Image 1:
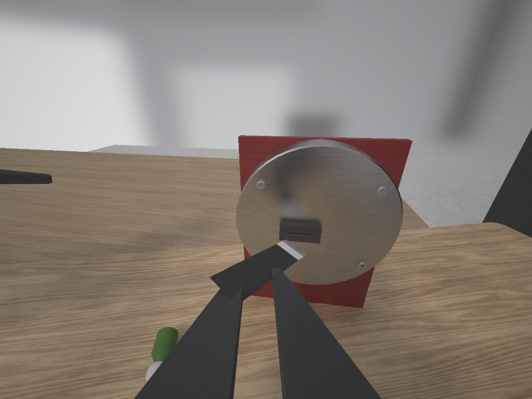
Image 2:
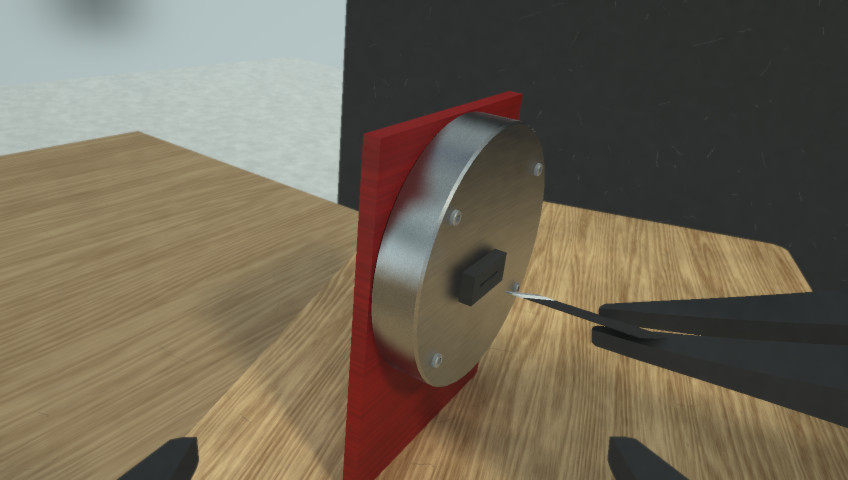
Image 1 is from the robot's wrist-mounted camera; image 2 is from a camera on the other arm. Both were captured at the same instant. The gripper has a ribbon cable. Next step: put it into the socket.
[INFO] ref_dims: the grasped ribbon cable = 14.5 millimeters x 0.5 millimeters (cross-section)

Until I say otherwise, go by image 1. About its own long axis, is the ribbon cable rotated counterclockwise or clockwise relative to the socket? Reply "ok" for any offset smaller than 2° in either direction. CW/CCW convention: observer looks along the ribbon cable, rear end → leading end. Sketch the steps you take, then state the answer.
Across its leading end, its midline runs from (285, 239) to (305, 254)
Matched to the socket, that would run from (284, 243) to (307, 250)
So it's rolled about 19° clockwise
=> clockwise

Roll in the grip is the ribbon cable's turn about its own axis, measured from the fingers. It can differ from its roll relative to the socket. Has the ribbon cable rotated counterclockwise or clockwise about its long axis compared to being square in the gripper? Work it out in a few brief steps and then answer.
Across its leading end, its midline runs from (285, 239) to (305, 254)
Square in the fingers, that would run from (284, 244) to (307, 249)
So it's rolled about 25° clockwise
=> clockwise

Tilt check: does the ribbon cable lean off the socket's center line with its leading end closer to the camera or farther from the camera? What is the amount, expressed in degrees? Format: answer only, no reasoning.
20° farther

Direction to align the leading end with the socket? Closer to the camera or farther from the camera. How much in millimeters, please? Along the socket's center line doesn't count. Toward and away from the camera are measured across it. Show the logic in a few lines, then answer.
Image 1: leading end at (295, 246), socket at (299, 234)
Image 2: leading end at (521, 293), socket at (489, 278)
Let g be the gap along the axis, d the offset away from image 1's camera, and s the offset to the right in image 1
s ≈ -2.7 mm
In image 1 it looks 7.2 mm out along the axis: 0.56 g + 0.83 d + 0.01 s = 7.2
In image 2 it looks 11.9 mm out along the axis: 0.94 g + 0.18 d + 0.28 s = 11.9
Solving: g = 13.5 mm, d = -0.4 mm
=> 0.4 mm farther

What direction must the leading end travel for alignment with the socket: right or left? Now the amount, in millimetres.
2.7 mm right

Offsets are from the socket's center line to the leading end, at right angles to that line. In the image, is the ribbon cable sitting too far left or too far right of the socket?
Left
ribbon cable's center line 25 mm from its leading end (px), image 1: (271, 261)
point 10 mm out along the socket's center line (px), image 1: (300, 244)
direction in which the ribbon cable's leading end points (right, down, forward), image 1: [0.57, -0.10, 0.82]
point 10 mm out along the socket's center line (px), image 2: (514, 287)
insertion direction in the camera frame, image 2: [-0.85, -0.30, 0.44]
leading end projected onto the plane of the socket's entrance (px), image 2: (486, 280)
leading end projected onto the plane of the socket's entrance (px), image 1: (295, 233)

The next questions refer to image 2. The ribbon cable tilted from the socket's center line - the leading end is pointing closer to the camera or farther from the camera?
farther
